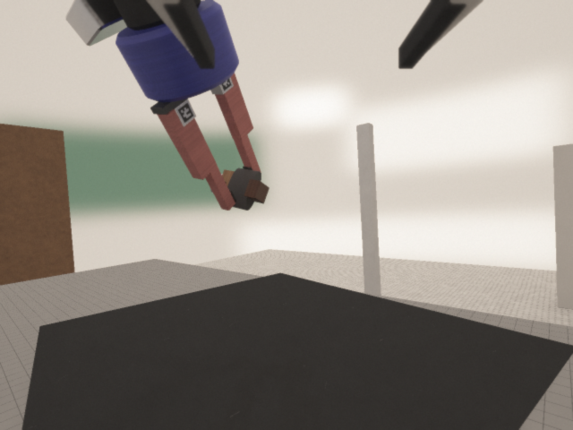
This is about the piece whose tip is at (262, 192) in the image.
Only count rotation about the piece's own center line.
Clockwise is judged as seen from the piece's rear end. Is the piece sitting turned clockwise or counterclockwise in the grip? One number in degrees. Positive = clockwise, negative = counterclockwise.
28

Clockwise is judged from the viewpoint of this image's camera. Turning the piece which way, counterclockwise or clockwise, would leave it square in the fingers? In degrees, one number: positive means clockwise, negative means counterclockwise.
28

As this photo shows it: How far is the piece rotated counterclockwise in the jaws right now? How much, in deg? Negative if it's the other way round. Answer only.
28
